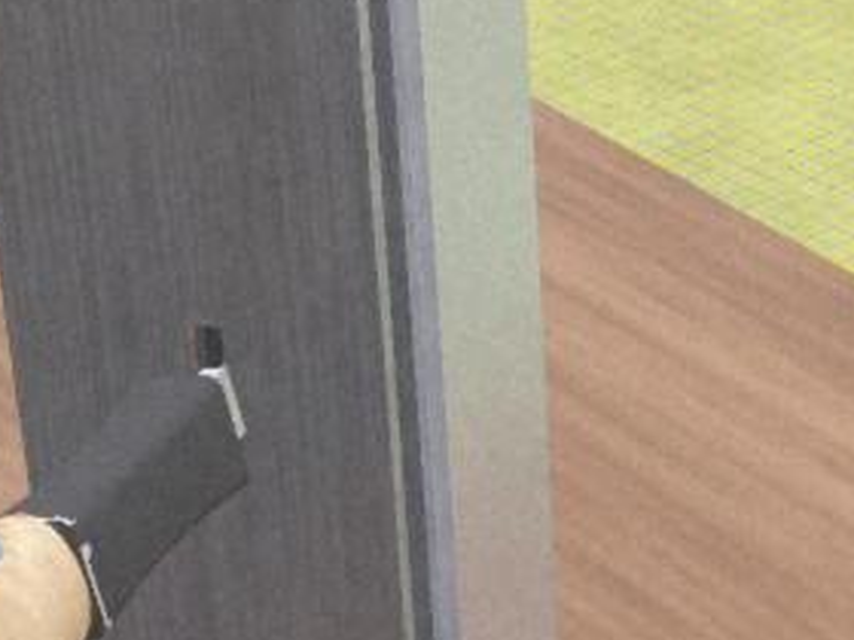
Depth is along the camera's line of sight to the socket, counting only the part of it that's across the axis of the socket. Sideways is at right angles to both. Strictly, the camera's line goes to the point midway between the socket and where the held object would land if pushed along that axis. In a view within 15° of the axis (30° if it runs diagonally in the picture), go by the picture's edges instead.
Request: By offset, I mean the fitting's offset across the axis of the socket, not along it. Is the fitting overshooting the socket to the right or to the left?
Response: right
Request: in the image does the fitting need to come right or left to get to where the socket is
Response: left
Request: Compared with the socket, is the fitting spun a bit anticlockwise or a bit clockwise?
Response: anticlockwise
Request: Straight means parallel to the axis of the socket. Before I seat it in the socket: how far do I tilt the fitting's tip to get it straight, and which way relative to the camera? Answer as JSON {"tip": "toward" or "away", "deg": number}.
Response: {"tip": "toward", "deg": 3}
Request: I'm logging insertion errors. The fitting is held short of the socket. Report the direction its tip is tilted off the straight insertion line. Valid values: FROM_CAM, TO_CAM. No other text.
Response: FROM_CAM
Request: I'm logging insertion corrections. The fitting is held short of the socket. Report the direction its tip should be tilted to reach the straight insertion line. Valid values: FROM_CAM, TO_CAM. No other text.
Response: TO_CAM
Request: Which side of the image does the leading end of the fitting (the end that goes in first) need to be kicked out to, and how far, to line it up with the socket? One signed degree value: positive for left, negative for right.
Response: 2°
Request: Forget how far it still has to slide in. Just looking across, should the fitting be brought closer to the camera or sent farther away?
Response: farther away
